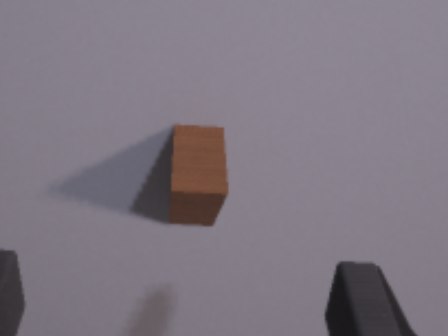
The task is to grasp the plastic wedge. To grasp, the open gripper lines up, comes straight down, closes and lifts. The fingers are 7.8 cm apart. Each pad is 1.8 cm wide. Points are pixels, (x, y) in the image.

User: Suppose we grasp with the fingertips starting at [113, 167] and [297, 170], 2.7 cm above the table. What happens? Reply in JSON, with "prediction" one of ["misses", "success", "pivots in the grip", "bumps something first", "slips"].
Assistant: {"prediction": "success"}
